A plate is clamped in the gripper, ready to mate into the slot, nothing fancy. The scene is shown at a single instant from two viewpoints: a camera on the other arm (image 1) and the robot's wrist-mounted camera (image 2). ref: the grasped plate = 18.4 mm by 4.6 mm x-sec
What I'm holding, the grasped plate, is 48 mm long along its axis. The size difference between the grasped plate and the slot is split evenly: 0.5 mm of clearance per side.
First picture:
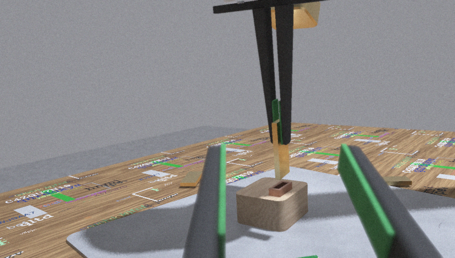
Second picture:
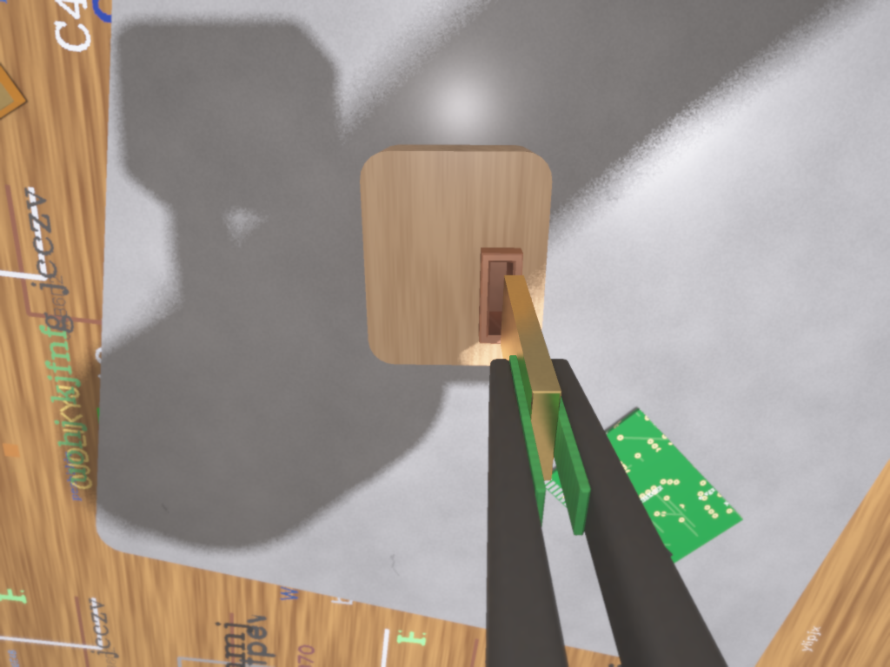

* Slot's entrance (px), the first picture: (280, 184)
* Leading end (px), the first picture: (282, 175)
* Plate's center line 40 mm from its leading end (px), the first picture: (279, 130)
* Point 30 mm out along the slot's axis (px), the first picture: (279, 150)
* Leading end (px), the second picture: (511, 310)
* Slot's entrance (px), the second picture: (500, 300)
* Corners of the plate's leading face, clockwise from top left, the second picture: (504, 274), (523, 274), (518, 344), (500, 344)
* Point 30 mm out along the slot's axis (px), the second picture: (510, 346)
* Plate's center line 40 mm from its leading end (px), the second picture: (535, 408)
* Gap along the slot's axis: 8.3 mm
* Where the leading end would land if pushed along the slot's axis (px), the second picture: (509, 299)
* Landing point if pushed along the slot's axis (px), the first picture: (282, 185)

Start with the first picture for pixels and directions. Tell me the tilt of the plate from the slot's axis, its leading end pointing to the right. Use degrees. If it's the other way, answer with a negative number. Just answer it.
2

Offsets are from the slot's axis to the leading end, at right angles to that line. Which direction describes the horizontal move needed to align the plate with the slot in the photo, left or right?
Left

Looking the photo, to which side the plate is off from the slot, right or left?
Right

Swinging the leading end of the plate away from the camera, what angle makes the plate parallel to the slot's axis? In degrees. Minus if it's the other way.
-6

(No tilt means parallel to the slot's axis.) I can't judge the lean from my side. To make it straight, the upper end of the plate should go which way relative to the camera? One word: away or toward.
away
